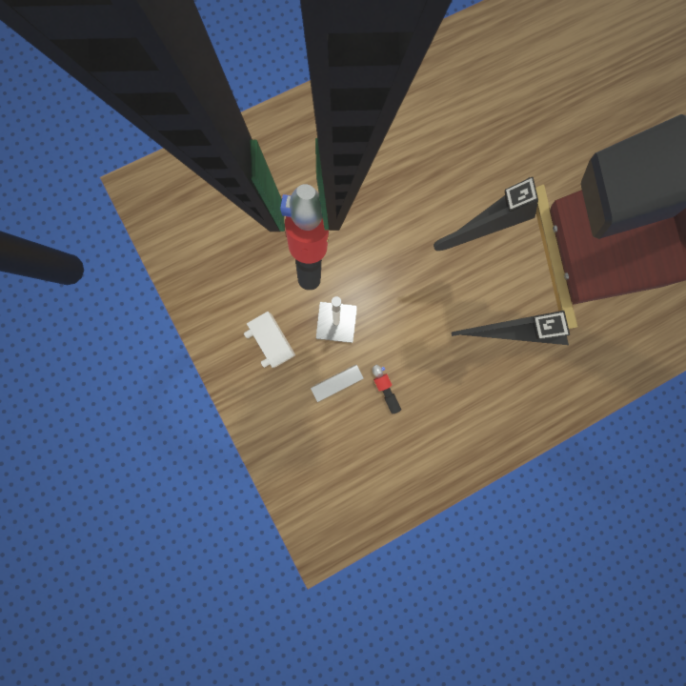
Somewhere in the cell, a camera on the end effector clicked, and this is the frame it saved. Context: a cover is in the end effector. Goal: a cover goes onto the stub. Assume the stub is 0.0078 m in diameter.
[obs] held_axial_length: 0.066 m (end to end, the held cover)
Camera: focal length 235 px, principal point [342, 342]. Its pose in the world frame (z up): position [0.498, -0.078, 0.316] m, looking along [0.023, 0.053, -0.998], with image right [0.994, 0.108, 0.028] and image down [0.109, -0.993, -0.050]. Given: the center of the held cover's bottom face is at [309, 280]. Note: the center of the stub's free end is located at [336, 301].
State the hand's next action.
Swing the cover's tail end 5° left and 11° down in the image, pivoting on its bottom. Shift the cover 17.4 mm right and 4.9 mm down in the image. Then slide it straight on.

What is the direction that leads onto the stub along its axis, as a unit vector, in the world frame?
[0.00, 0.00, -1.00]

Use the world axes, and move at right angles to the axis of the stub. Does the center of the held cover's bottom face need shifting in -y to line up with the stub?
Yes

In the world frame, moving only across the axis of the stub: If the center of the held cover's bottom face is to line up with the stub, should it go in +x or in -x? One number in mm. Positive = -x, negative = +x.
-17.8

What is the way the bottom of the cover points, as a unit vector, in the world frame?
[-0.07, -0.20, -0.98]
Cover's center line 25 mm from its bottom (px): [308, 257]
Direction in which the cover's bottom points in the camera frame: [-0.12, 0.24, 0.96]
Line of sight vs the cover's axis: 29°
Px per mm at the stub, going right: 1.2

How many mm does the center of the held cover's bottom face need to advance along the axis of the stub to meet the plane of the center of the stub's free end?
Hard to tell from nearly end-on: roughly 30 to 50 mm. A look from the side would settle it.
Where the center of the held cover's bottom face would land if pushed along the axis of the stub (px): [314, 295]
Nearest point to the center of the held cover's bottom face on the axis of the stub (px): [336, 287]
